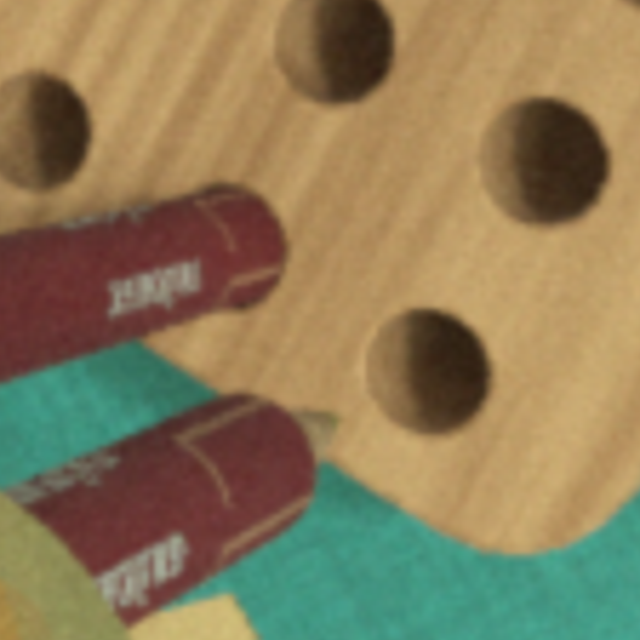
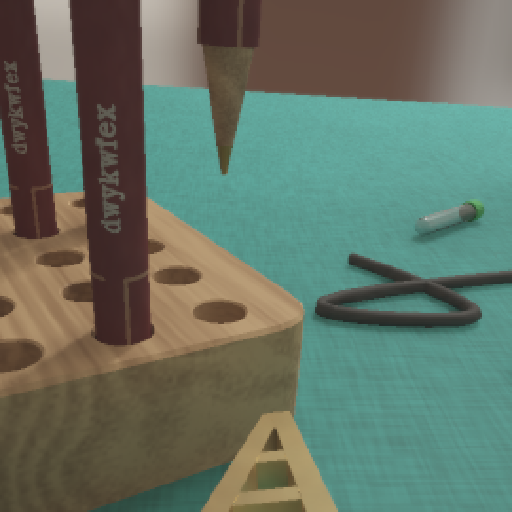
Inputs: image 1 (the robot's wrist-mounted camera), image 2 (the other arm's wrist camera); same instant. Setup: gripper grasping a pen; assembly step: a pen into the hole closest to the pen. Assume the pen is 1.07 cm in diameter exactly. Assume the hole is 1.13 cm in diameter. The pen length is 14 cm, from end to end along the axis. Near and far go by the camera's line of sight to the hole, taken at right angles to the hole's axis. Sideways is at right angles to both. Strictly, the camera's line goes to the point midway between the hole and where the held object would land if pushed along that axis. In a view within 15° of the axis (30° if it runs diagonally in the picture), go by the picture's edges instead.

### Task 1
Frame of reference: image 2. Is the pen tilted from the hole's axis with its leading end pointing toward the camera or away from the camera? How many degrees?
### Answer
0°
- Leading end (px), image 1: (334, 420)
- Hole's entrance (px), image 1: (425, 372)
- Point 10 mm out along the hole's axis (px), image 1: (396, 387)
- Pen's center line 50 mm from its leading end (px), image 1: (105, 540)
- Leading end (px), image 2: (223, 174)
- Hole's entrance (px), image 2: (219, 310)
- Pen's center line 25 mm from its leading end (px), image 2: (228, 29)
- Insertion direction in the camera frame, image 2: [-0.07, 0.88, 0.47]
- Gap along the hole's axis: 29.0 mm
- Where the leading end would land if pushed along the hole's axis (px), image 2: (219, 310)
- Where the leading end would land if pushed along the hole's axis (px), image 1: (426, 373)
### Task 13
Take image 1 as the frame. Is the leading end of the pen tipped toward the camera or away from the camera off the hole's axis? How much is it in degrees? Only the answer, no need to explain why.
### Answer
0°
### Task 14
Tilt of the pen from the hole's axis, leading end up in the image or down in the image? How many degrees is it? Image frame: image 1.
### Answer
0°
